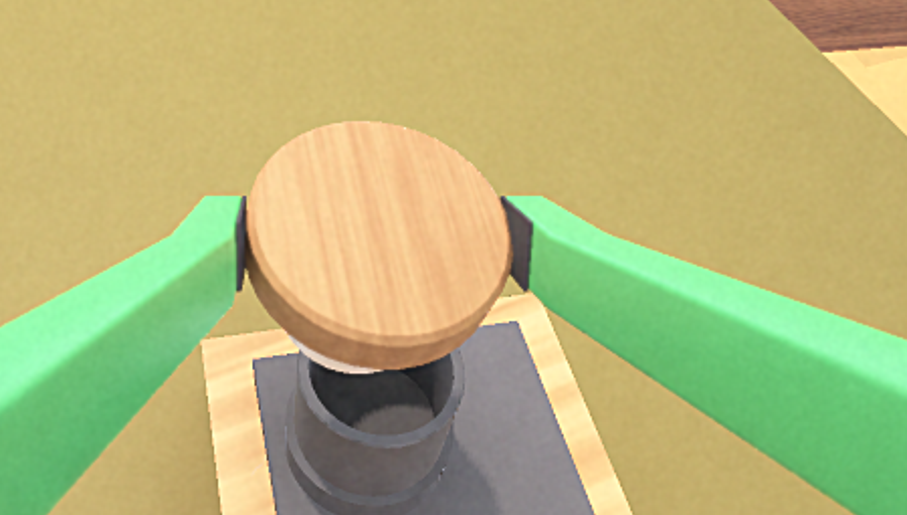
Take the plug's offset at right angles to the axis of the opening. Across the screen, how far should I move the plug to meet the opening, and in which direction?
7 mm to the right
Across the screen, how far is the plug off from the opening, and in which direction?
7 mm to the left
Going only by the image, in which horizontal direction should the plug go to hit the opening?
Rightward
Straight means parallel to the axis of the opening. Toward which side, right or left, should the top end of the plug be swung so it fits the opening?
left
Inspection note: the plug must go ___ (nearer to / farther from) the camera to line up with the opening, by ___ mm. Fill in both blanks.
Farther from, 4 mm
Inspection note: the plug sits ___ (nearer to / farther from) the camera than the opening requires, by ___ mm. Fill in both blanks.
Nearer to, 4 mm
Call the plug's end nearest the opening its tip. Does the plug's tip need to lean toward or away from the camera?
It needs to lean toward the camera.
